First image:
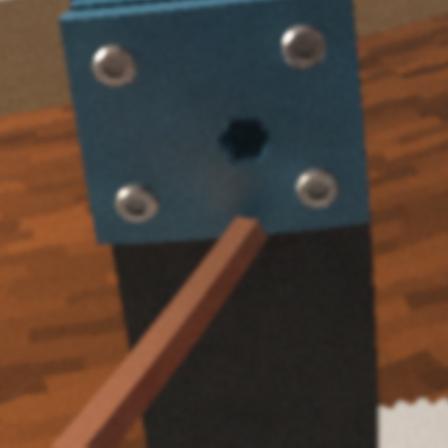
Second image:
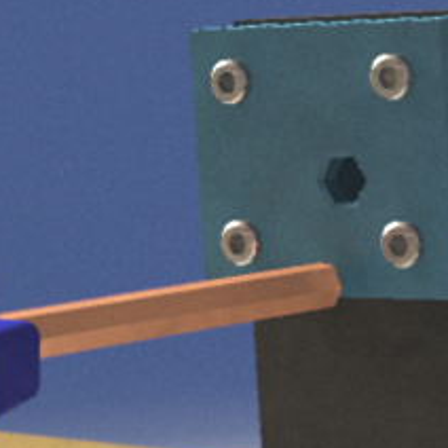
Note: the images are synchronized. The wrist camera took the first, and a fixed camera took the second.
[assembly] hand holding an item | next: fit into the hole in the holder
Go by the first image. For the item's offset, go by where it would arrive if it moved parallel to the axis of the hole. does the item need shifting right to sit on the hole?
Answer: no
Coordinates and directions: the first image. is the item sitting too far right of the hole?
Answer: yes
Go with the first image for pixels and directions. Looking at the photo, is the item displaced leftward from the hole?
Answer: No
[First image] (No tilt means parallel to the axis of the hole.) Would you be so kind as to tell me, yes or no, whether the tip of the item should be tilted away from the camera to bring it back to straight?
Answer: Yes
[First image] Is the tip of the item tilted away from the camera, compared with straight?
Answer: No
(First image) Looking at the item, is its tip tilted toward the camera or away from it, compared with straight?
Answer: toward
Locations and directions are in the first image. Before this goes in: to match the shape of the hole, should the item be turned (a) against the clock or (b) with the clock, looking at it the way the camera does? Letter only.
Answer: a
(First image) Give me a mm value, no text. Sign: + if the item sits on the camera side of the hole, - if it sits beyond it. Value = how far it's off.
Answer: -10.2
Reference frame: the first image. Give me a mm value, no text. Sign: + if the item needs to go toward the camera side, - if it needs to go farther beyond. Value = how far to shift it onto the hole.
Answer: 10.2
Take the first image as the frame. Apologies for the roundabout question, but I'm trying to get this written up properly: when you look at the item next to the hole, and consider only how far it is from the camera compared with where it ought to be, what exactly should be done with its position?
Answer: Move it closer to the camera
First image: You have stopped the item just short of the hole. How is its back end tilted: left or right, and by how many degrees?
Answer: Left, 18°
